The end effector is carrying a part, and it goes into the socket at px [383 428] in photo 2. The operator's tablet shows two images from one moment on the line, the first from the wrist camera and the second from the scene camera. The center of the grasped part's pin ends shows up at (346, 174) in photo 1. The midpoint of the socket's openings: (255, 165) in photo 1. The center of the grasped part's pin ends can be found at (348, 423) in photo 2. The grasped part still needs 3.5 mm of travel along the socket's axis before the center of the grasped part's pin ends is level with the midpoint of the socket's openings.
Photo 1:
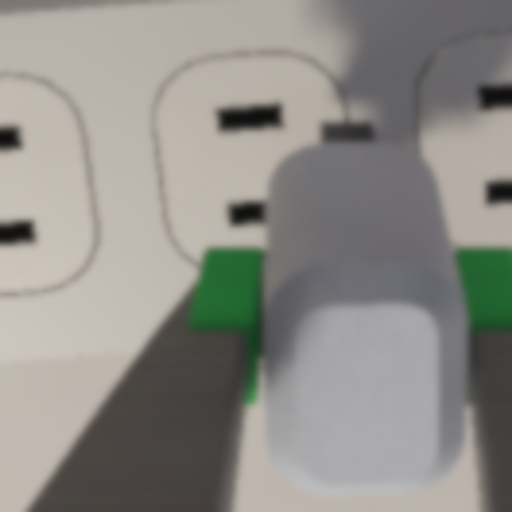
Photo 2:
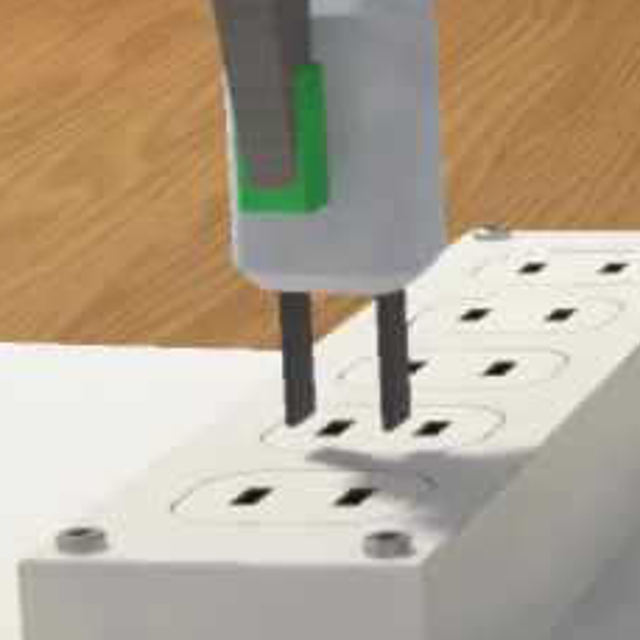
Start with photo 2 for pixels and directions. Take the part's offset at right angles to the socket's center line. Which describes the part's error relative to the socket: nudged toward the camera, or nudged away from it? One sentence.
It's nudged toward the camera.
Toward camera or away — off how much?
10 mm toward the camera.
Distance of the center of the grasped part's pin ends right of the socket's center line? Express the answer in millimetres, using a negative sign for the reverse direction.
-4
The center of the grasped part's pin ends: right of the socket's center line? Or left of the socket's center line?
Left
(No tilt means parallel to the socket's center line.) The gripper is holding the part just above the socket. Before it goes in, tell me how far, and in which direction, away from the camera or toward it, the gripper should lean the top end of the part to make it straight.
2 degrees, away from the camera
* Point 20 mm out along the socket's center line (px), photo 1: (247, 231)
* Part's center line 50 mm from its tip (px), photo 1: (364, 365)
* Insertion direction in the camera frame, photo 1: [-0.02, -0.29, 0.96]
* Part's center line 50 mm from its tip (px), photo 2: (329, 26)
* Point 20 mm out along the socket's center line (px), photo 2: (375, 273)
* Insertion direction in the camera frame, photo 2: [0.03, 0.99, 0.14]
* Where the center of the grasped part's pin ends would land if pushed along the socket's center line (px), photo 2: (350, 451)
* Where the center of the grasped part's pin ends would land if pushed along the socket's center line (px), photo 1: (346, 164)
